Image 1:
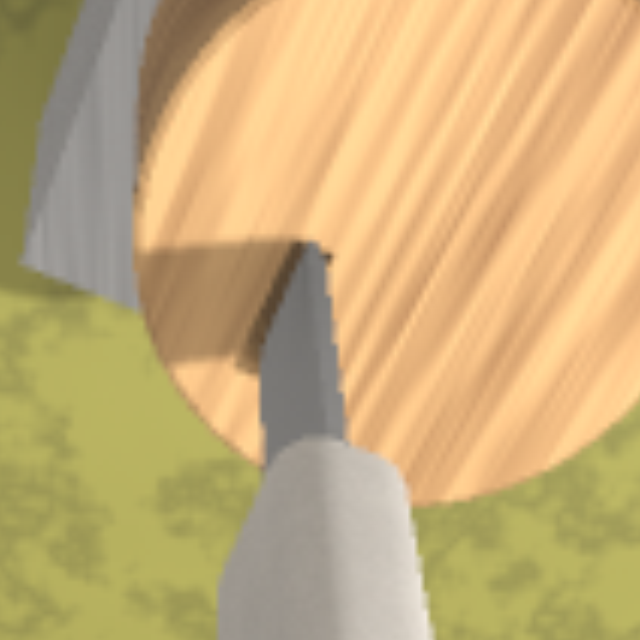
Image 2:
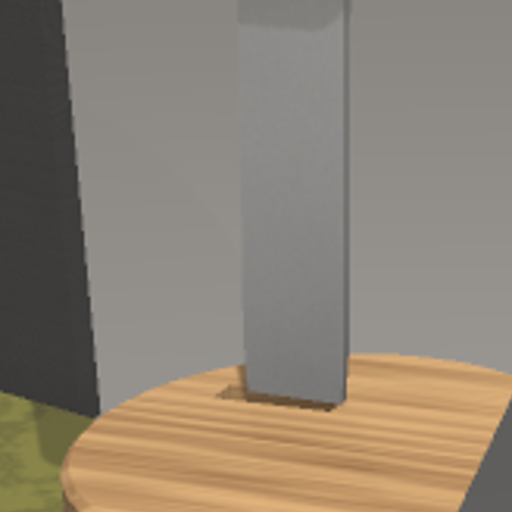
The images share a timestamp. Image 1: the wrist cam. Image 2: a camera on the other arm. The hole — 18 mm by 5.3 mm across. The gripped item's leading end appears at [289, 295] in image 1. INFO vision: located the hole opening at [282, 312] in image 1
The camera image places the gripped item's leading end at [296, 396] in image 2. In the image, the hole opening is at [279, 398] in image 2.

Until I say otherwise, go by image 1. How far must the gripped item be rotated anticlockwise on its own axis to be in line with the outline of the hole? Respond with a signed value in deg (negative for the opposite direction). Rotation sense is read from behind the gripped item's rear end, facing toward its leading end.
-1.6
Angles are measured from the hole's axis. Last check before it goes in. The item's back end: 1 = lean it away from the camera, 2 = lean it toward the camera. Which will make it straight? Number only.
1
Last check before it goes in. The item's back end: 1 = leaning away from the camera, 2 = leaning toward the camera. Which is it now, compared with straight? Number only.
2
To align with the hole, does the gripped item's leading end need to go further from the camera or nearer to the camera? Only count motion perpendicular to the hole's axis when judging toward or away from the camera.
Further
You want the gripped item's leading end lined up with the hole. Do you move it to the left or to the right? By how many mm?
Left, 1 mm
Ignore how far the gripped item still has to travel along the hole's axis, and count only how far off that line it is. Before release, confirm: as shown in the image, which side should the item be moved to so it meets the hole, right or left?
Left
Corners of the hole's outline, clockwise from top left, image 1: [293, 237], [334, 254], [271, 383], [232, 368]
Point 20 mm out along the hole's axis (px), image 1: [290, 388]
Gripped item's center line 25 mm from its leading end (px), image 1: [297, 381]
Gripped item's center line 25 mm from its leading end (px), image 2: [295, 223]
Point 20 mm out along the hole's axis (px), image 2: [271, 261]
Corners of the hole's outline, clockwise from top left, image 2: [212, 397], [230, 384], [346, 398], [330, 411]
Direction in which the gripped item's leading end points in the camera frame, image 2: [-0.04, 0.94, 0.34]
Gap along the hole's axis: 0 mm
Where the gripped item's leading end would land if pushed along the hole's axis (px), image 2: [296, 399]
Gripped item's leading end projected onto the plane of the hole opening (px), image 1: [289, 293]
